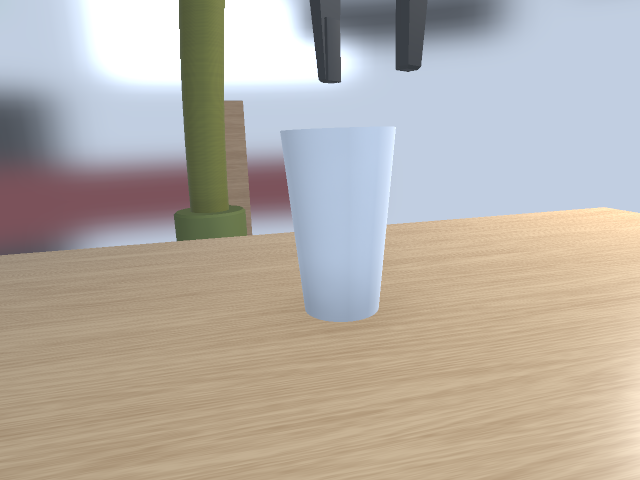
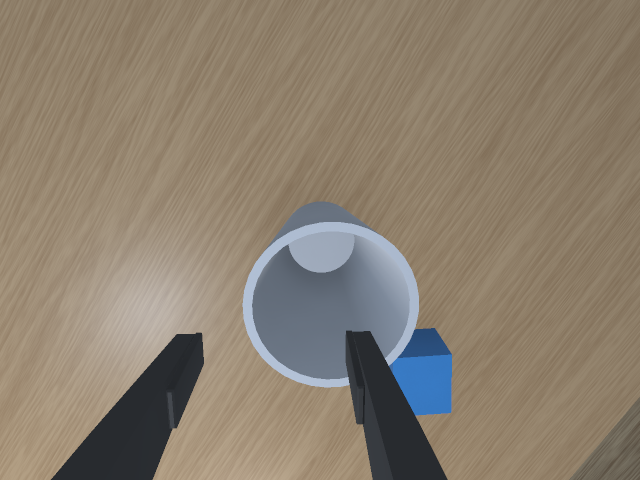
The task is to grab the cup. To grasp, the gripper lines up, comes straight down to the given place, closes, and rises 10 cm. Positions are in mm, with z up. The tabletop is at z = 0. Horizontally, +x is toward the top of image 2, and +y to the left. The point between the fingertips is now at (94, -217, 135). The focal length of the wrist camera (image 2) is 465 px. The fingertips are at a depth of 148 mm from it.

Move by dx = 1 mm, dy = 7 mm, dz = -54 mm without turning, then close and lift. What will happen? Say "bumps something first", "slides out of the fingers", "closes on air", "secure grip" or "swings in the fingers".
secure grip

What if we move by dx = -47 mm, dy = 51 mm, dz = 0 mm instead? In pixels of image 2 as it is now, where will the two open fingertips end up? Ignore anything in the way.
(60, 477) and (195, 473)

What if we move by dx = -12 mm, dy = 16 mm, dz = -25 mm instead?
(176, 346) and (297, 344)
